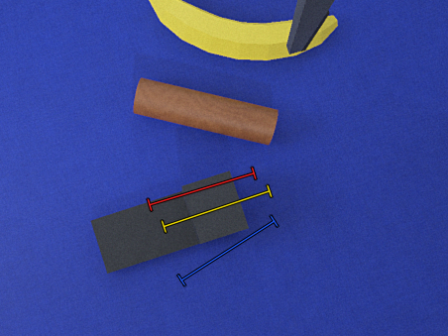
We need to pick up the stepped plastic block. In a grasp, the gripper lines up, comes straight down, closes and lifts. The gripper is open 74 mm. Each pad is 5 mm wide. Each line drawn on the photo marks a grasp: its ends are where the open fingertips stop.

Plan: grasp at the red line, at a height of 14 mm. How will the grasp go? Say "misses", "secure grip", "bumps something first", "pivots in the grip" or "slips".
secure grip
